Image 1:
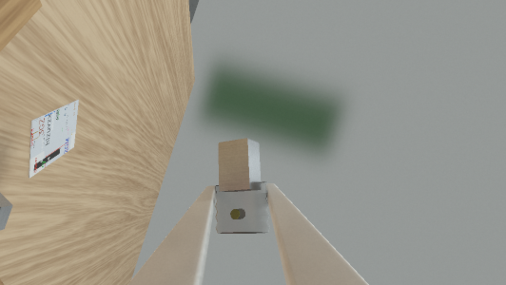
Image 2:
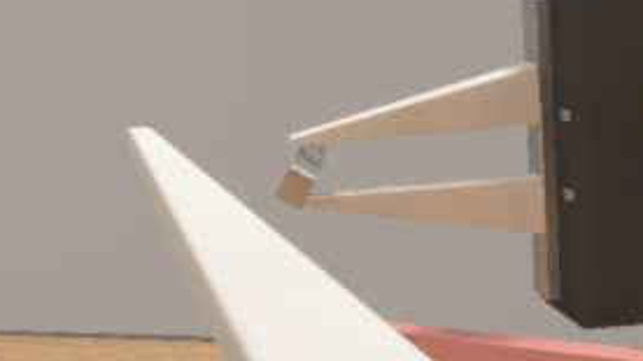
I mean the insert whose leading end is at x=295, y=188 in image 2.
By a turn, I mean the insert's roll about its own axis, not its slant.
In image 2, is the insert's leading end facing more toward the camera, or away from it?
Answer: toward
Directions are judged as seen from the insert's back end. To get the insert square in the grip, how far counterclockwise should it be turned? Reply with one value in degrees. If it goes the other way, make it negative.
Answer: -29
